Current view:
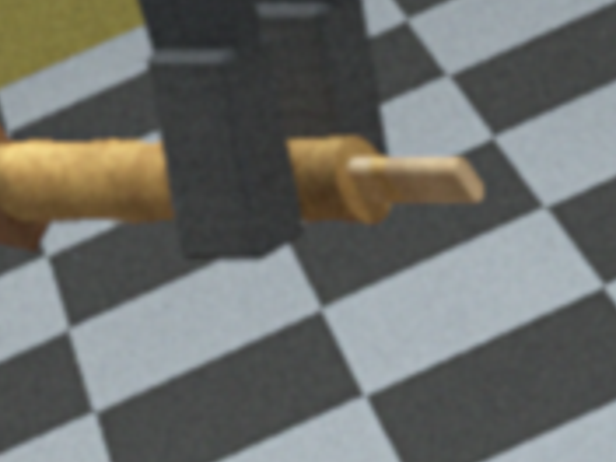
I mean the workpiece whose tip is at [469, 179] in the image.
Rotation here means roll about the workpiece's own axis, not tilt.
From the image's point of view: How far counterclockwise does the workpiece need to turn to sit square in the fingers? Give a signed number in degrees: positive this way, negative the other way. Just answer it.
-32

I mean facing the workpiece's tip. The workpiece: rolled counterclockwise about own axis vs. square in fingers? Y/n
Yes

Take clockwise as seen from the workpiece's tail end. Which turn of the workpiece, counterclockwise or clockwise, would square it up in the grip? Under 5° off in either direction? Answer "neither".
Counterclockwise

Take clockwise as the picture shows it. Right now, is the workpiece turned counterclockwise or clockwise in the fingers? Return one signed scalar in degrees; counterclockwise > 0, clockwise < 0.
32
